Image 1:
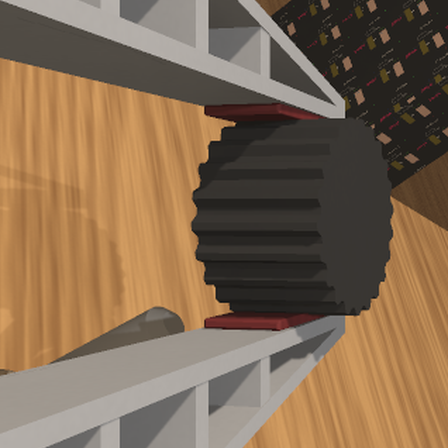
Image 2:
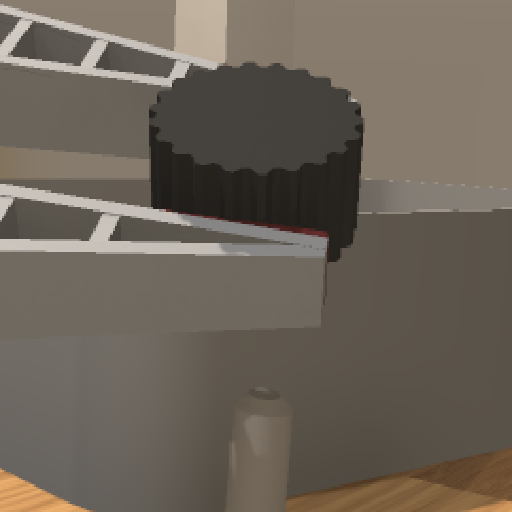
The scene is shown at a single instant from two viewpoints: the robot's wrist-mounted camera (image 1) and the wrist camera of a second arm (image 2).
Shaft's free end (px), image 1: (174, 324)
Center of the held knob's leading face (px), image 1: (249, 216)
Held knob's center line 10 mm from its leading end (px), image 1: (314, 216)
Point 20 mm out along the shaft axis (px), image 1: (279, 268)
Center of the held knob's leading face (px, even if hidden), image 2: (252, 218)
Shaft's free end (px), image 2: (264, 394)
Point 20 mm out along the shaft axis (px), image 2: (276, 244)
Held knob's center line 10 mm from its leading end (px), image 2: (254, 158)
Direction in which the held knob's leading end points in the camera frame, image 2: [0.04, 0.87, 0.50]
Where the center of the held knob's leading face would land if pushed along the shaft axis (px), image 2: (240, 371)
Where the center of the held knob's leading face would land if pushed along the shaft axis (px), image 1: (133, 281)
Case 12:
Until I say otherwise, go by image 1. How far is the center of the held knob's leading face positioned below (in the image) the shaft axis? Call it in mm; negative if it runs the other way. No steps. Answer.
-8.7
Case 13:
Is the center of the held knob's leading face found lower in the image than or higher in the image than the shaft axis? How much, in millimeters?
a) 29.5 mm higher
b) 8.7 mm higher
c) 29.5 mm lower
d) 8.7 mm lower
b
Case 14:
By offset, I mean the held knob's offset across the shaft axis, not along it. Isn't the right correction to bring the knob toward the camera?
No
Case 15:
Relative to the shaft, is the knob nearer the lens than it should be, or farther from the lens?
Nearer
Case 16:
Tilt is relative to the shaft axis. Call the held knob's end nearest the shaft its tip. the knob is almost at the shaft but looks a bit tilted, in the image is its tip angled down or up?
its tip is angled up.
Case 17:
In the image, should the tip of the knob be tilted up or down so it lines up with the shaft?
down
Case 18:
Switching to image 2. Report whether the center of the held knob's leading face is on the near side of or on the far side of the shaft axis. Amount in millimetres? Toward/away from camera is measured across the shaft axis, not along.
Far side, 8.4 mm
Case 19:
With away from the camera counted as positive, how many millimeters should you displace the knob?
-8.4 mm
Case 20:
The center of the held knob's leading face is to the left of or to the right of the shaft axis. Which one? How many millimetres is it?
Left, 3.4 mm
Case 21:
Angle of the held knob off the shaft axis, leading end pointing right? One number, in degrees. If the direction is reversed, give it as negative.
+2
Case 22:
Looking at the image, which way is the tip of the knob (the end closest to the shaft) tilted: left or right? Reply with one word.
right
